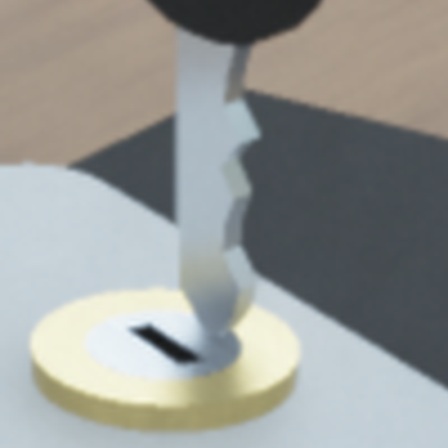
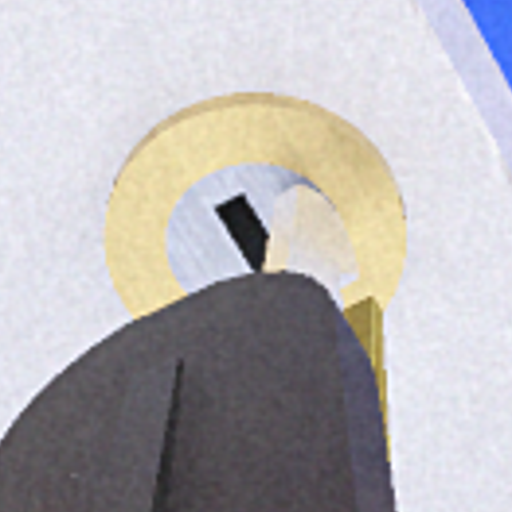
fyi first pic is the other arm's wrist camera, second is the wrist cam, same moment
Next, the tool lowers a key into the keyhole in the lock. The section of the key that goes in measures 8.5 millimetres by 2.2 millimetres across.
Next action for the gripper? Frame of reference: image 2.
Swing the key's tail end 3° right, pivoting on its tip. Turn it 8° clockwise, as seen from its tail end. Shift the key 5.2 mm left and 3.1 mm away from the camera. Then slide it straight in.
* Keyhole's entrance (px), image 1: (164, 344)
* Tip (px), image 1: (218, 328)
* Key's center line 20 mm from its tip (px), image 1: (218, 127)
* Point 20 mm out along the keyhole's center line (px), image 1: (172, 140)
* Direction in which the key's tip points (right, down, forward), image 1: [0.07, 0.86, 0.50]
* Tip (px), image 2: (320, 213)
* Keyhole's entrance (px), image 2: (255, 243)
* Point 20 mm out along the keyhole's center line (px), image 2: (247, 365)
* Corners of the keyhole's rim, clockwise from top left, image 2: (211, 206), (243, 191), (297, 280), (266, 294)
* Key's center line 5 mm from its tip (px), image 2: (317, 241)
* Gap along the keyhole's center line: 0.2 mm
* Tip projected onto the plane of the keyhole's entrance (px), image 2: (320, 212)
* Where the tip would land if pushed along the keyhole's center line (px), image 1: (218, 330)

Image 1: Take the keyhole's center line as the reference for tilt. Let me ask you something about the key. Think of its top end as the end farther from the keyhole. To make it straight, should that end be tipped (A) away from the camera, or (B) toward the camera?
A

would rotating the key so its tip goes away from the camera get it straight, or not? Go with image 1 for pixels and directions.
no
